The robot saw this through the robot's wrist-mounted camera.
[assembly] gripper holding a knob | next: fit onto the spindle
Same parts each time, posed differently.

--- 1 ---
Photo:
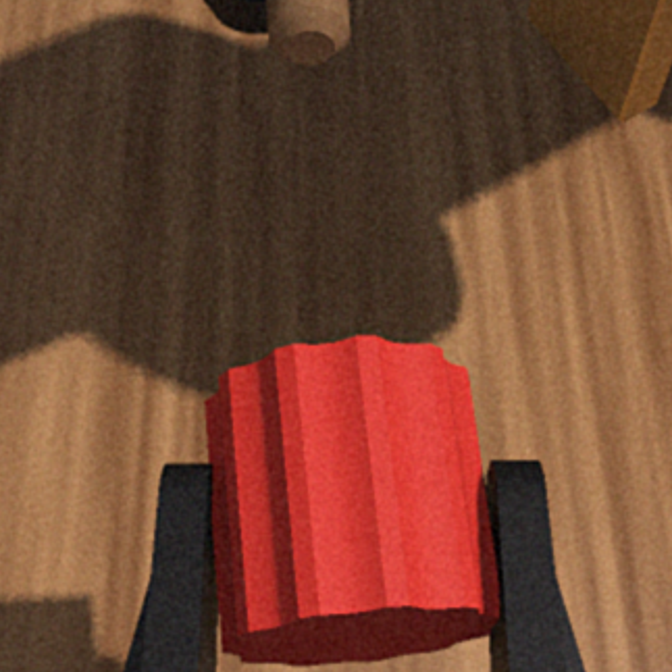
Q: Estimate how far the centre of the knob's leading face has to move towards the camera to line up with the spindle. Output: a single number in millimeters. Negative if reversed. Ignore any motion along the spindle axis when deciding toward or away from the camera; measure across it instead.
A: 19

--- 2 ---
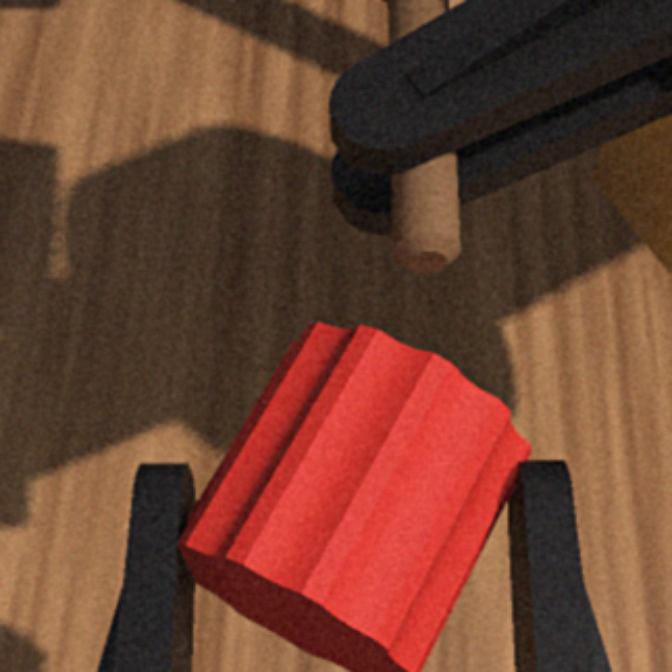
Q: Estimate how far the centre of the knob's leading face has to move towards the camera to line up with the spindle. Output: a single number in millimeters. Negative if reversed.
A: -4

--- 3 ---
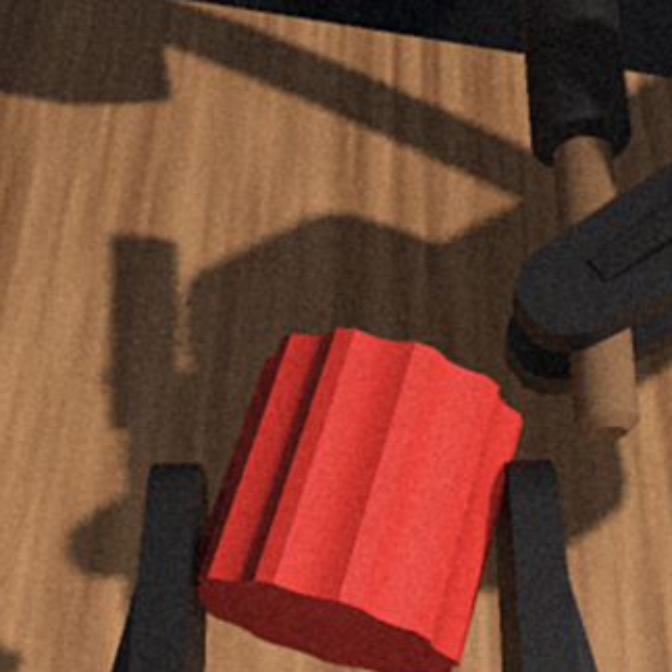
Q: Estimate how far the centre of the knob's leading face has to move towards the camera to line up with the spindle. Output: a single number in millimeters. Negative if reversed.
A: -19

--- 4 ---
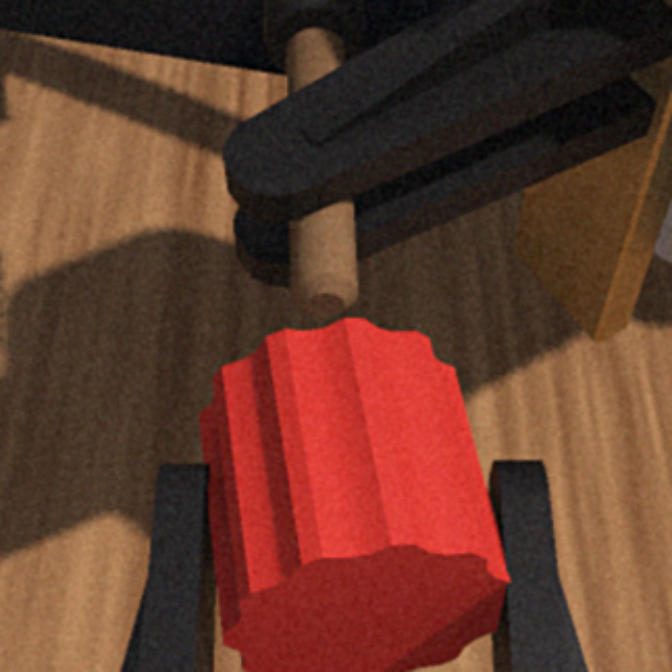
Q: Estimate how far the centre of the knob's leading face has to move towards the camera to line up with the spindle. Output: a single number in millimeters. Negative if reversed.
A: -2

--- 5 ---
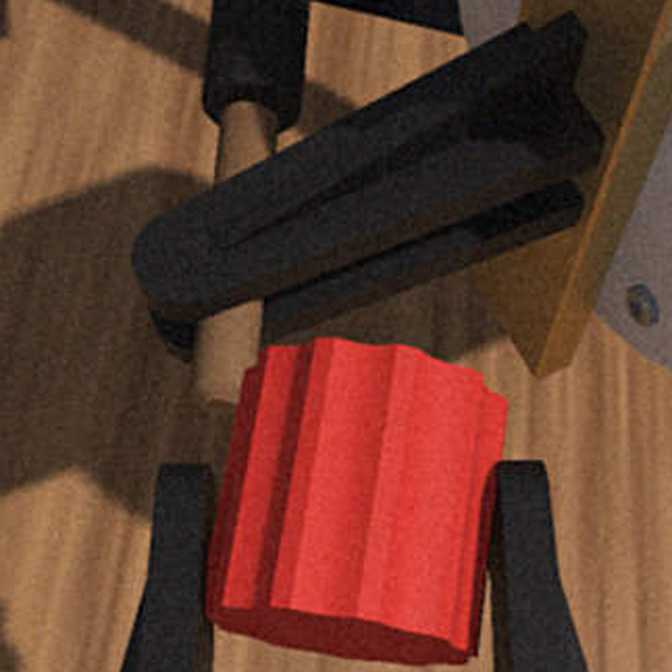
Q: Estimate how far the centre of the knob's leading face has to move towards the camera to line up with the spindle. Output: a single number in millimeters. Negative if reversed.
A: -14

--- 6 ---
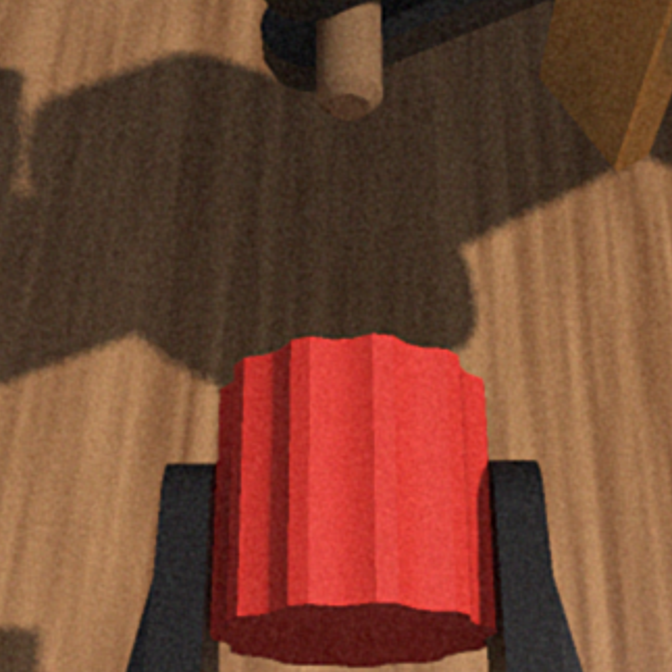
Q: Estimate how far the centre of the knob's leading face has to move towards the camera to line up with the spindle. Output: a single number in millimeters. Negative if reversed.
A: 0

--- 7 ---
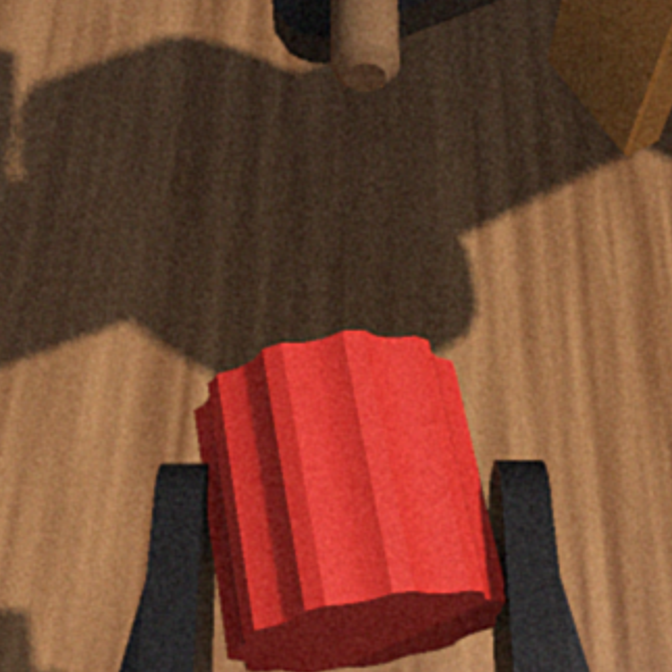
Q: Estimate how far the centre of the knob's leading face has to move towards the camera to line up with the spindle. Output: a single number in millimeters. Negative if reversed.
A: 4

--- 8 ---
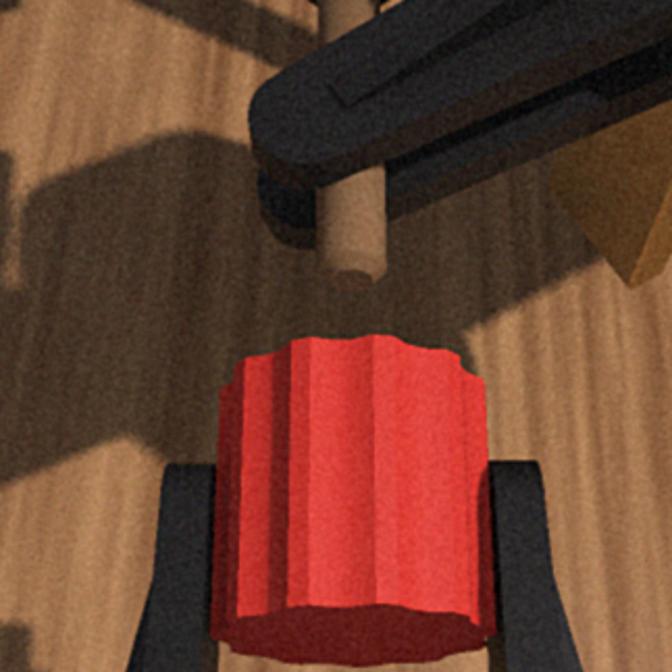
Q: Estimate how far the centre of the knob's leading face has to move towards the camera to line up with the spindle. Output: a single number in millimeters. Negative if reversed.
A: 0
